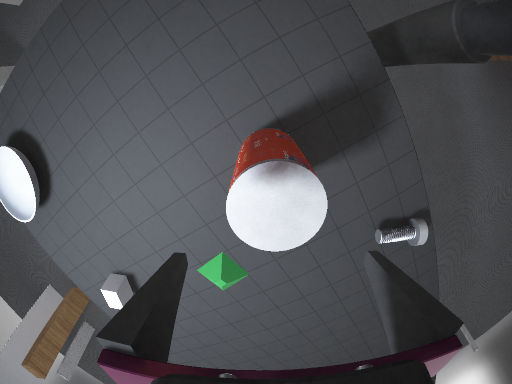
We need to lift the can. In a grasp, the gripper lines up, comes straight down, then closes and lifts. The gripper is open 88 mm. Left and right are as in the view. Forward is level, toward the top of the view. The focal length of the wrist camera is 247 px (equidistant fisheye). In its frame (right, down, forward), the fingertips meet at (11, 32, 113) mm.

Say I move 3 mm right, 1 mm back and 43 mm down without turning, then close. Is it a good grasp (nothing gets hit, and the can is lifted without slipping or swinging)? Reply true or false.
false
